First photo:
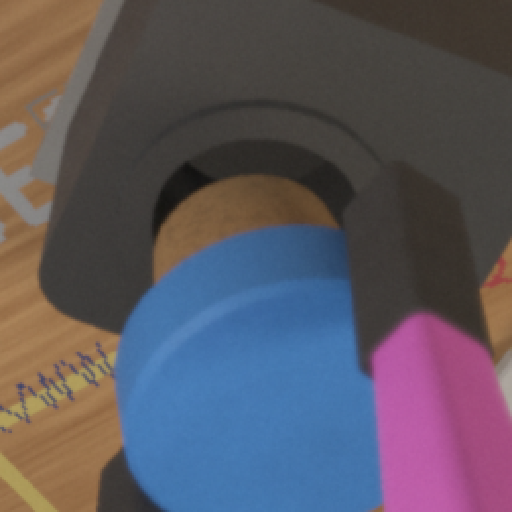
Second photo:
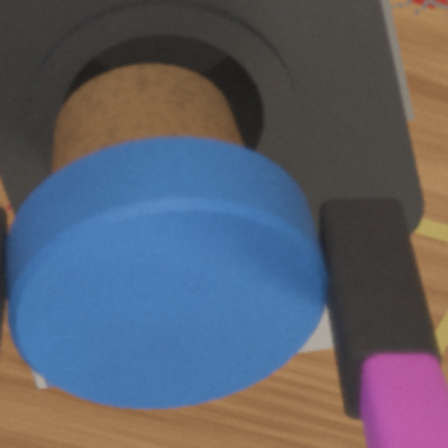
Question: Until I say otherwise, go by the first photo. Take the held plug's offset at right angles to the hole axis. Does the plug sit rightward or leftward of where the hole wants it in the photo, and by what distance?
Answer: Leftward, 1.7 mm
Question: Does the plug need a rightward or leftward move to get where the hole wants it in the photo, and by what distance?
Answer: Rightward, 1.7 mm
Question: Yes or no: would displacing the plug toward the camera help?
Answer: Yes
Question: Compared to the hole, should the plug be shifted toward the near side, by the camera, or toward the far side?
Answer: Toward the near side, 2.2 mm.
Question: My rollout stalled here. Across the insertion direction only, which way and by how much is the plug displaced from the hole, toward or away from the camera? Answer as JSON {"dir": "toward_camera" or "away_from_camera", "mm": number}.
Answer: {"dir": "away_from_camera", "mm": 2.2}
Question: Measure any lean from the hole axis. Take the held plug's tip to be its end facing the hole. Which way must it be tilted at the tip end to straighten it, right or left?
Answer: right
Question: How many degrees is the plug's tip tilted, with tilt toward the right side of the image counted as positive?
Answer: -10°
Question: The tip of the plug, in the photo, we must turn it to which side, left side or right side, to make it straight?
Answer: right
